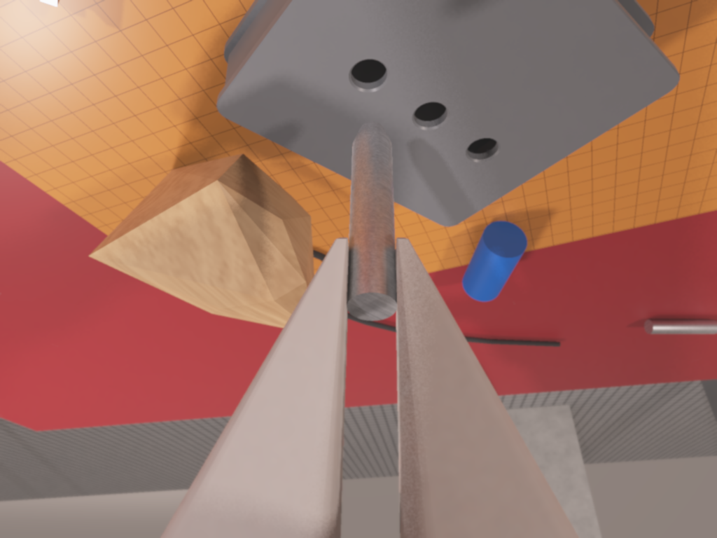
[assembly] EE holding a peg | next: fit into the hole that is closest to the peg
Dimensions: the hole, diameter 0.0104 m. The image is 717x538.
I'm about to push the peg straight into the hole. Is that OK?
Not yet. Tilt the peg's tail end 3° right and 7° away from the camera, pivoting on its leading end. Move the peg 3.7 mm away from the camera. Then push it straight in.
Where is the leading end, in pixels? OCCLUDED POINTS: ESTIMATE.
x=372, y=131
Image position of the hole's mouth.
x=369, y=76
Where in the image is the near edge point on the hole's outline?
x=368, y=60
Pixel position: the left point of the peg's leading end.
x=359, y=132
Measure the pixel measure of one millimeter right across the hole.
3.5
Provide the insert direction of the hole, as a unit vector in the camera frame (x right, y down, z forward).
[-0.04, -0.86, 0.51]
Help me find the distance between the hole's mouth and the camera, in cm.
16.0 cm
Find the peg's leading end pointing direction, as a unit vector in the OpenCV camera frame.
[0.02, -0.79, 0.62]
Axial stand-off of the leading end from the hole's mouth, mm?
25.3 mm
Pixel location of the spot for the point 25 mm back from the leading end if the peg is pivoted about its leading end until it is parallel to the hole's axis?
x=377, y=211
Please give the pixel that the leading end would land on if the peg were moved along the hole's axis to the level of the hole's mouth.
x=367, y=65
